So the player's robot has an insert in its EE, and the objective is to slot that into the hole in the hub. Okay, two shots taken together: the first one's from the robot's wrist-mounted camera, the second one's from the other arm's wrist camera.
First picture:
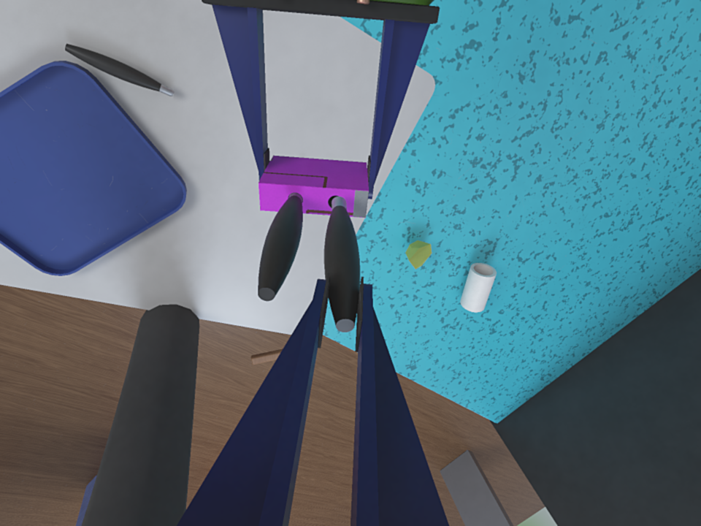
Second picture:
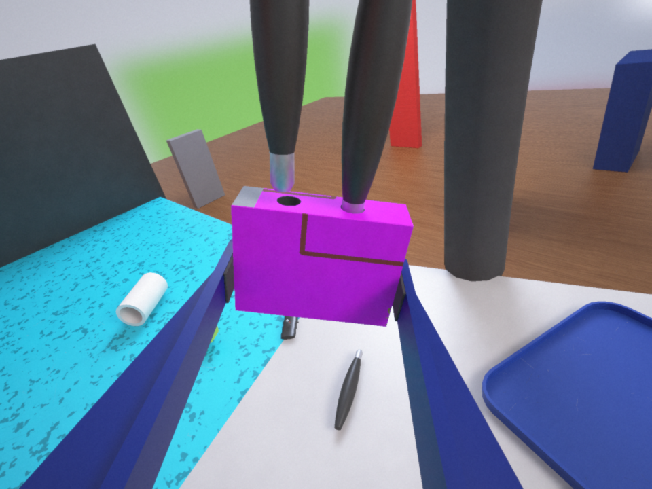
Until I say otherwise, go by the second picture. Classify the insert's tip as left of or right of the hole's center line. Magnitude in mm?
left, 2.0 mm
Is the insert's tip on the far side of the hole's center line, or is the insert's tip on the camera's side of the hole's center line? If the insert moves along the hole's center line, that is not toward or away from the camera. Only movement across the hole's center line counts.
camera's side
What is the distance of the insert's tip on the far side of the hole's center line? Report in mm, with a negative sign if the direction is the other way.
-2.9
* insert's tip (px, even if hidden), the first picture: x=338, y=201
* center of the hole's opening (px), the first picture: x=335, y=202
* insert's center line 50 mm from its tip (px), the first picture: x=342, y=264
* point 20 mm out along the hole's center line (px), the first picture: x=333, y=221
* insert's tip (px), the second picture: x=282, y=189
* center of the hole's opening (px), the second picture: x=288, y=200
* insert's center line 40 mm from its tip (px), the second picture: x=280, y=25
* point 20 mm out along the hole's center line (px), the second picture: x=292, y=134
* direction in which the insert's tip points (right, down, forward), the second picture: [-0.05, 0.87, 0.50]
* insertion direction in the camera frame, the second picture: [-0.10, 0.85, 0.52]
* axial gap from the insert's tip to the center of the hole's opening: 4.9 mm
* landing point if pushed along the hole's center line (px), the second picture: x=281, y=204
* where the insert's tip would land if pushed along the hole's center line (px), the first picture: x=339, y=196
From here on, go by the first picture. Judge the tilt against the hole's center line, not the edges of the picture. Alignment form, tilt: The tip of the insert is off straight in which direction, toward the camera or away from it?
The tip is off straight by 2° toward the camera.
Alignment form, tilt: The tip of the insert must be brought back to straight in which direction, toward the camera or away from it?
The tip must be brought back 2° away from the camera.
